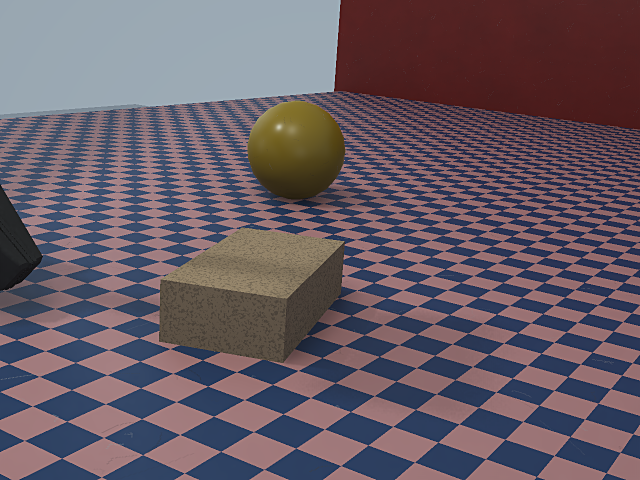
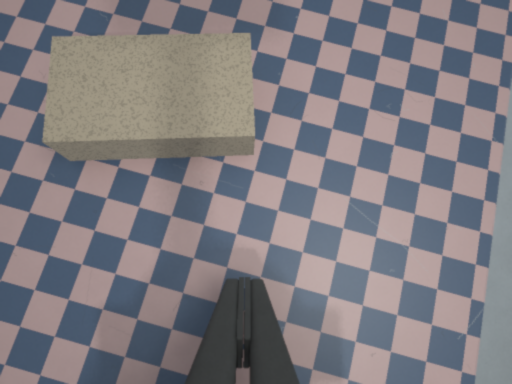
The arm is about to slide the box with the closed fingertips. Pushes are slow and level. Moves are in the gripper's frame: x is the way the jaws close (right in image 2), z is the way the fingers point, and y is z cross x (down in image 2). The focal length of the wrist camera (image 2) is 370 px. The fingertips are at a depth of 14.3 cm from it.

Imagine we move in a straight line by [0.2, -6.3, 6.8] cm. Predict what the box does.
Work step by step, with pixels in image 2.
The push goes from [244, 291] to [254, 76].
In image 2, it goes mostly up.
The center of mass is at [157, 98].
The push's line passes right of the center of mass.
Pushing up, right of the center of mass, turns it counterclockwise.
Answer: It slides, and turns counterclockwise by about 35° (seen from above).

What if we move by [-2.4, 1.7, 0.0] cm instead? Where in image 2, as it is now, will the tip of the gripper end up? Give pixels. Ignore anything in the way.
[185, 319]
